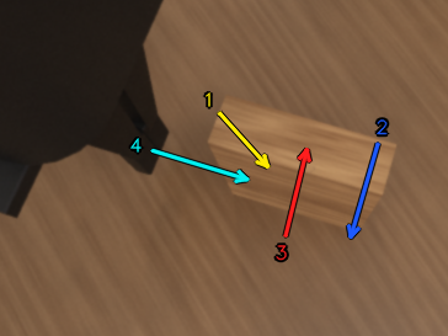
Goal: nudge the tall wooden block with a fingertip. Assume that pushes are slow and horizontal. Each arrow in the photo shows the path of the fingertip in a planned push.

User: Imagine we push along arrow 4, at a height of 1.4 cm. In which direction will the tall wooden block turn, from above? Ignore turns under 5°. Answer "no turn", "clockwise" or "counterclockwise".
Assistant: no turn
